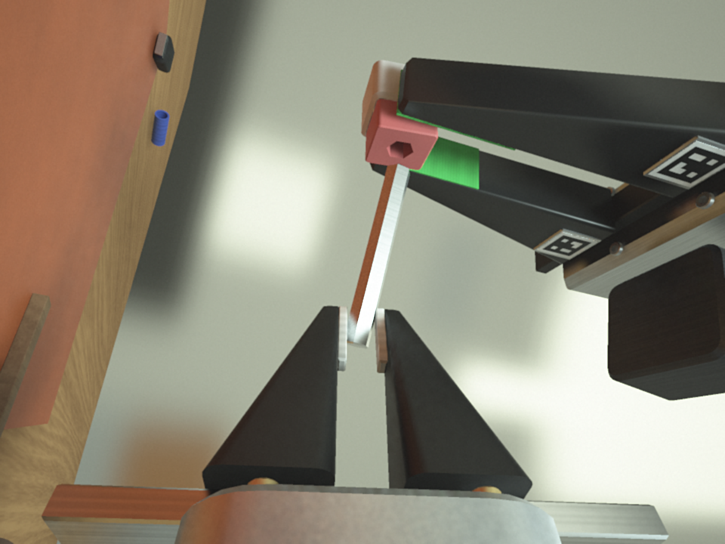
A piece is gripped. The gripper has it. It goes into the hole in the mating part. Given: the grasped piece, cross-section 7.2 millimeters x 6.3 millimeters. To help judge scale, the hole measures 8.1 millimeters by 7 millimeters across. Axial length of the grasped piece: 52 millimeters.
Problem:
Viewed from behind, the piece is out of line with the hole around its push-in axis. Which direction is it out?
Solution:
Clockwise
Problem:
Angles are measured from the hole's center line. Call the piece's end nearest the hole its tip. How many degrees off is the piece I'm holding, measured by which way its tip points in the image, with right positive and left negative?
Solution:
13°
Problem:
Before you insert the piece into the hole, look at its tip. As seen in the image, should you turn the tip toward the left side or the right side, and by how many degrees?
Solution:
The left side, 13 degrees
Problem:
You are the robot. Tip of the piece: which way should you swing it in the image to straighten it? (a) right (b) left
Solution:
b
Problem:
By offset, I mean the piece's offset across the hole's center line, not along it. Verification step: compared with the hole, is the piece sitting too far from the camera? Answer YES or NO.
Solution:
YES
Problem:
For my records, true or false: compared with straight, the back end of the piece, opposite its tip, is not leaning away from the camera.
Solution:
False
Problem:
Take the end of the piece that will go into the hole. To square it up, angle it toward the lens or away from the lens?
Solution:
Away from the lens
